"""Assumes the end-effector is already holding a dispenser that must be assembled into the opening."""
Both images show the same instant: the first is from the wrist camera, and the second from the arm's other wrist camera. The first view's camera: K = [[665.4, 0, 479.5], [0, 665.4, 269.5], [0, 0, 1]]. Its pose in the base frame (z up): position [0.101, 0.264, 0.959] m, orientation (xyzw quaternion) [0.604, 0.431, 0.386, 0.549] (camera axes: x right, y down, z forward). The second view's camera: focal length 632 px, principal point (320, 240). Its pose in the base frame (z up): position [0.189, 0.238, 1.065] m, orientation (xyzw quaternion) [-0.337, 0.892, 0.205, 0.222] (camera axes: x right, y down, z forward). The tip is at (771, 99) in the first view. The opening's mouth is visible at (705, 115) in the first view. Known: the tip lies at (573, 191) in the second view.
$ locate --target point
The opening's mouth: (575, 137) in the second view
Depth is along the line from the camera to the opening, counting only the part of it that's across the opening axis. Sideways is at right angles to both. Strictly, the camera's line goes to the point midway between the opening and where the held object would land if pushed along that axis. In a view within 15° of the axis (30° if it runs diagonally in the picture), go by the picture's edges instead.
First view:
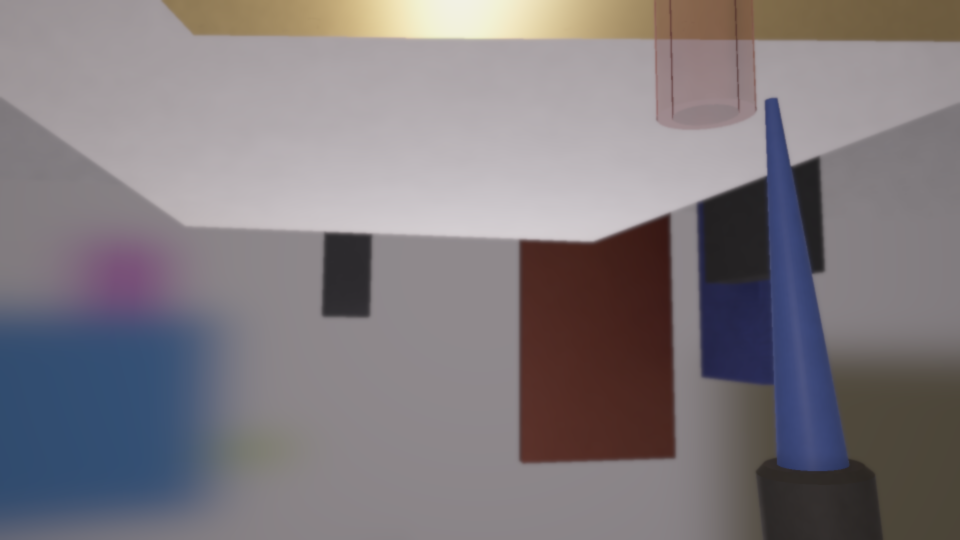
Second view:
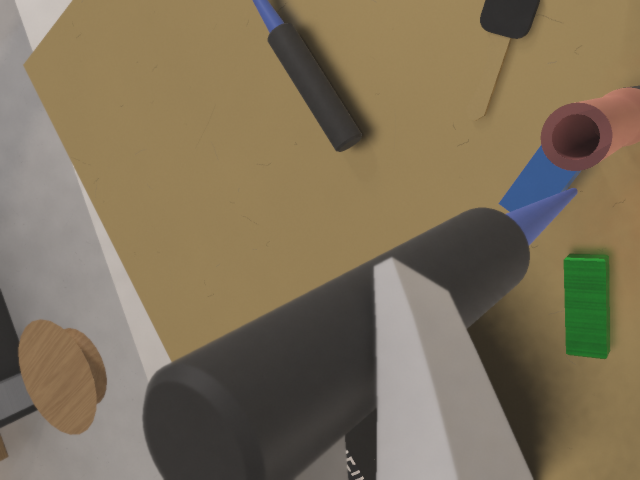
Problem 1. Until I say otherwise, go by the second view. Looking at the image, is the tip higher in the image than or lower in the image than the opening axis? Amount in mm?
Lower, 11.0 mm
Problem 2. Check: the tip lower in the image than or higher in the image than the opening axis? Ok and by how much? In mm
Lower, 11.0 mm
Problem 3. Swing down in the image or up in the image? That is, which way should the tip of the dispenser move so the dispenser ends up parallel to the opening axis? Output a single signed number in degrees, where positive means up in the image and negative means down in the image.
-2.2
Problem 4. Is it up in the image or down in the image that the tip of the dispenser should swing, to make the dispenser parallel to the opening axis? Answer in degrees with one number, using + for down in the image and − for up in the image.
+2.2
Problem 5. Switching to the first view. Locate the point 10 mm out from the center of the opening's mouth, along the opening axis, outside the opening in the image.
(707, 182)
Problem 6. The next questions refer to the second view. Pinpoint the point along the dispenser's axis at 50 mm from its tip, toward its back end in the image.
(479, 255)
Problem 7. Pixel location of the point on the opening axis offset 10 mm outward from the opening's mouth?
(564, 141)
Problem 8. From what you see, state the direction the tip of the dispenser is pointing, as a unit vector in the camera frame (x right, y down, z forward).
[0.59, -0.25, 0.77]
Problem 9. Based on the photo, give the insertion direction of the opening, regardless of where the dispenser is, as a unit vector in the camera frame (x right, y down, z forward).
[0.53, -0.22, 0.82]
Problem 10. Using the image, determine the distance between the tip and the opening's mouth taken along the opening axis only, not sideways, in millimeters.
1.2 mm
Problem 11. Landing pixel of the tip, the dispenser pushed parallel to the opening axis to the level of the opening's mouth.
(574, 190)
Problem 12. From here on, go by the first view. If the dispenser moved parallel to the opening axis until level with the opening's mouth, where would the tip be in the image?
(770, 91)
